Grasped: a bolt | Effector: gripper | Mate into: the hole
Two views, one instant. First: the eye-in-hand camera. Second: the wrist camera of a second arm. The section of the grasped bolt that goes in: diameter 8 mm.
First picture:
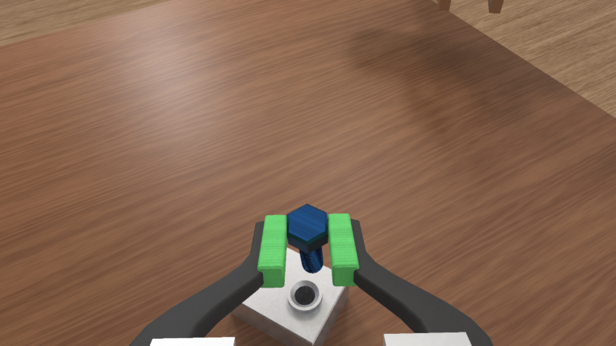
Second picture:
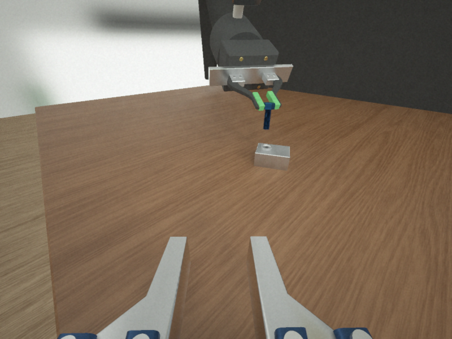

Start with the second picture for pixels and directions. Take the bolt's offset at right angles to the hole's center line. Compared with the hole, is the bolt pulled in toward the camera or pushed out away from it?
Pulled in
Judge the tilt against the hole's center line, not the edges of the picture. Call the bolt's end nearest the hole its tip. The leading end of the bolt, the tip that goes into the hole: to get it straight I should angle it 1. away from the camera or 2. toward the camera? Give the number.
1
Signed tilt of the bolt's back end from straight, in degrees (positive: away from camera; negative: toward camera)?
+6°
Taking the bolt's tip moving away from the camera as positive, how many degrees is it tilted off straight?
-6°
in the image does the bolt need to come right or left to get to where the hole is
right
